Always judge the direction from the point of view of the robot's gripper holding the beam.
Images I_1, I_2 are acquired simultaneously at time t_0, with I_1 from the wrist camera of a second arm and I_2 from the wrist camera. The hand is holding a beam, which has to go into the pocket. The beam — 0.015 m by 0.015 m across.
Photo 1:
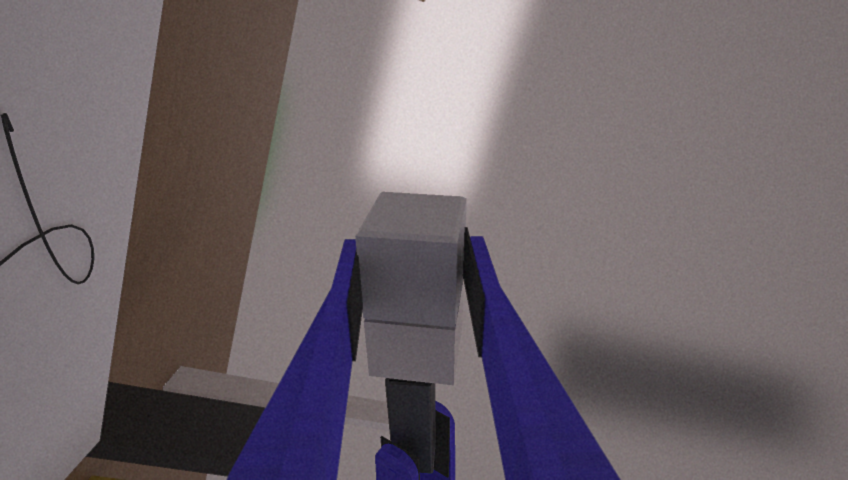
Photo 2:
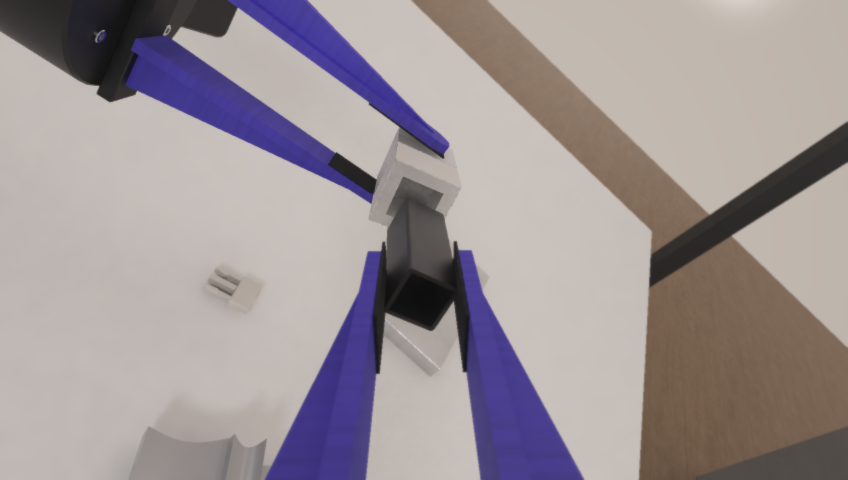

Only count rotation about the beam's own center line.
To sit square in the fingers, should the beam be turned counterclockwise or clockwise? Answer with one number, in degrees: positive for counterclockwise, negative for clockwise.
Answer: 29
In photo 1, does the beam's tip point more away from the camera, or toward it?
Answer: Toward
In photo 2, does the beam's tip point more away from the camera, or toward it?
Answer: Away
